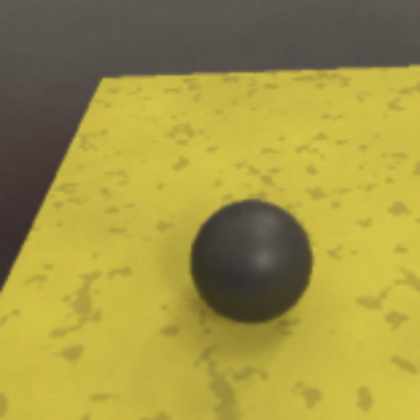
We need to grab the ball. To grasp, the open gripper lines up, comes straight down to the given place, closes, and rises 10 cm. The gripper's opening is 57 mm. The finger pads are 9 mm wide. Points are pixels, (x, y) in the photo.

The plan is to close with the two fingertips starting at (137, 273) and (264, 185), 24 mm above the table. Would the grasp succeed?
No.
